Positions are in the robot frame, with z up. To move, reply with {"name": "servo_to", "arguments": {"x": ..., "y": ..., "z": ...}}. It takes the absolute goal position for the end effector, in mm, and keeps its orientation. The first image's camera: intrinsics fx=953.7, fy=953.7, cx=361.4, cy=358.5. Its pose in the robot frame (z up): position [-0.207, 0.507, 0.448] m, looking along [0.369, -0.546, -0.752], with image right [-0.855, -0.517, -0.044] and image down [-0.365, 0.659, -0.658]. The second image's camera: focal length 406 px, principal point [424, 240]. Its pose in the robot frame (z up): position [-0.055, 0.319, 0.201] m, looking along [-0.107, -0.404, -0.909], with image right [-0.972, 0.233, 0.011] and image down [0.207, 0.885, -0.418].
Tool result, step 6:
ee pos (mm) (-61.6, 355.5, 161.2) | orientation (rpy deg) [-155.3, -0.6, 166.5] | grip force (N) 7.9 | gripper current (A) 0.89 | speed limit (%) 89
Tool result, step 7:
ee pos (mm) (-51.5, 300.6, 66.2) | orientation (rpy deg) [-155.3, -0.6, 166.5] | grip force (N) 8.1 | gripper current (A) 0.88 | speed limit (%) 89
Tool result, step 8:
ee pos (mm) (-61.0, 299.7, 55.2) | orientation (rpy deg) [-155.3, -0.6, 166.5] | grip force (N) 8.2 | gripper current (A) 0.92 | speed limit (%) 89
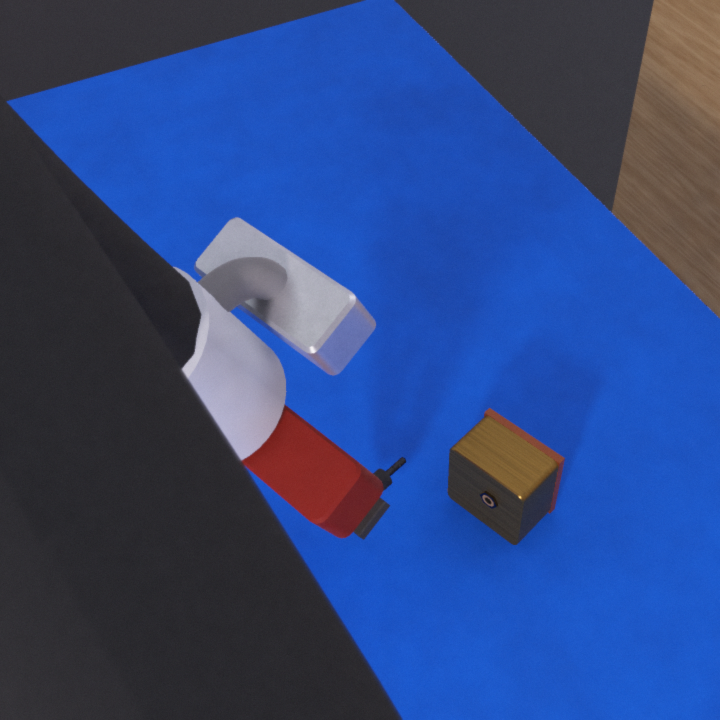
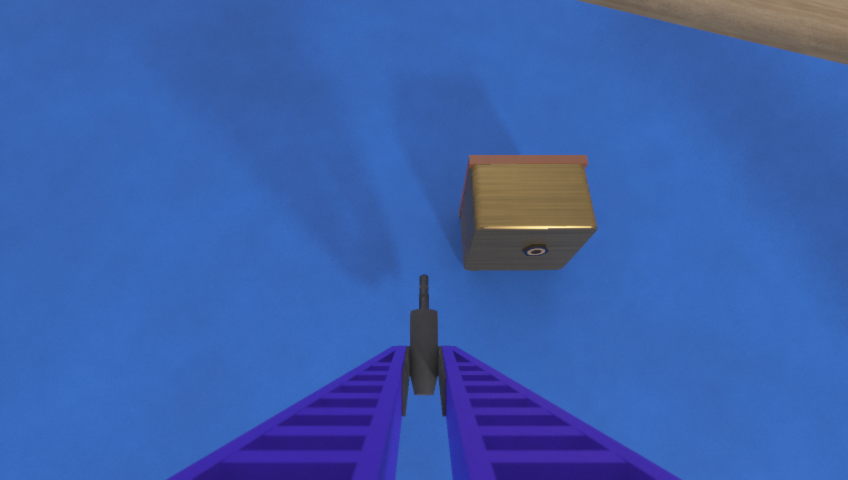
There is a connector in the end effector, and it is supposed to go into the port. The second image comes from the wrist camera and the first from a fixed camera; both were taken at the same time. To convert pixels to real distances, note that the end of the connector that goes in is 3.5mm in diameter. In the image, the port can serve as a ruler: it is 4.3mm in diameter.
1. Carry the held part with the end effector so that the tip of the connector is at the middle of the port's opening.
{"name": "servo_to", "arguments": {"x": -107.0, "y": 298.9, "z": 51.6}}
